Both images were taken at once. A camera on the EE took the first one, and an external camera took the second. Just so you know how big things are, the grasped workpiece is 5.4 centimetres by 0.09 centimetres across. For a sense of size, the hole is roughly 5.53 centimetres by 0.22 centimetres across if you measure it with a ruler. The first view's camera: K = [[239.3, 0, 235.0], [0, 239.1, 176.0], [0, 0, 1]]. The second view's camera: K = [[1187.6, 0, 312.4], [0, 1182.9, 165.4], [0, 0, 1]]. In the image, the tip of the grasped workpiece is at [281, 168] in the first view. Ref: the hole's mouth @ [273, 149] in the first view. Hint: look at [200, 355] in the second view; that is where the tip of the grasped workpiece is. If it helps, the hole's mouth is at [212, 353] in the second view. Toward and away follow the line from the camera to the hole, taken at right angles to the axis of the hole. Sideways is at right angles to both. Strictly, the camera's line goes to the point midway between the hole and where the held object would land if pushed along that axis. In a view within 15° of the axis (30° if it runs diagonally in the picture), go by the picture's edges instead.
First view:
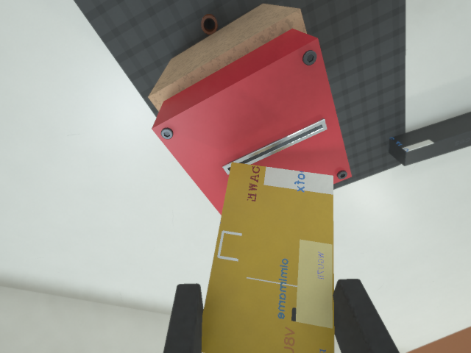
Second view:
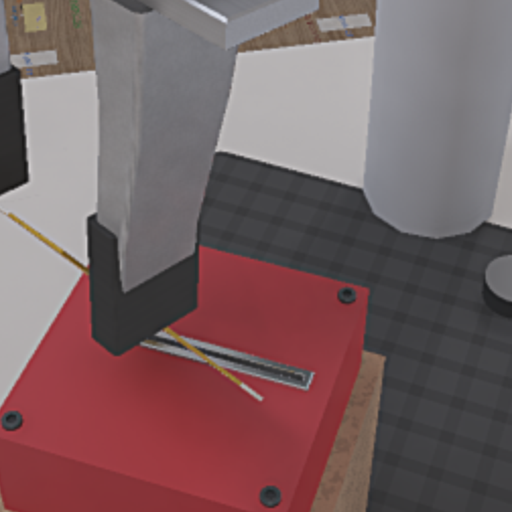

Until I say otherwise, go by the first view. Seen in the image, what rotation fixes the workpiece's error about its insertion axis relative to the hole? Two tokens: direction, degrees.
anticlockwise 27
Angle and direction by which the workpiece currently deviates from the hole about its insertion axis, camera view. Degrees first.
27° clockwise
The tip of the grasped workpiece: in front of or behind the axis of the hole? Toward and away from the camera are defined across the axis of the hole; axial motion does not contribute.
behind
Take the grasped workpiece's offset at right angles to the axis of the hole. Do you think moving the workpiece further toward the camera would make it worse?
No
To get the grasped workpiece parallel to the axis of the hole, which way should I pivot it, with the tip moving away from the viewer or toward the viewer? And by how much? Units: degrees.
22 degrees away
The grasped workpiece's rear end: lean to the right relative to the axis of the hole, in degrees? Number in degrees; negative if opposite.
-24
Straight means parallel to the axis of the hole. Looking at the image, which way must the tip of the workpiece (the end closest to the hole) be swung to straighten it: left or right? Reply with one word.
left
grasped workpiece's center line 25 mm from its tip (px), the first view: [277, 213]
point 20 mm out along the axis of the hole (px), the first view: [282, 170]
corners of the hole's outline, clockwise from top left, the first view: [227, 168], [321, 124], [322, 128], [229, 171]
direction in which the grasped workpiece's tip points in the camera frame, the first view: [0.16, -0.90, 0.41]
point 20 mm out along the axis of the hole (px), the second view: [211, 308]
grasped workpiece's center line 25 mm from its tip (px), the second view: [150, 318]
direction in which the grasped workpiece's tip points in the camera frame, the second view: [0.47, 0.51, 0.72]
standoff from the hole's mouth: 9 mm
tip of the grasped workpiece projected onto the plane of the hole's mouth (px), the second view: [201, 374]
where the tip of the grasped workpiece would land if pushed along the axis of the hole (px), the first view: [277, 160]
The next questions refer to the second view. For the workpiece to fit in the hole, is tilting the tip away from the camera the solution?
No
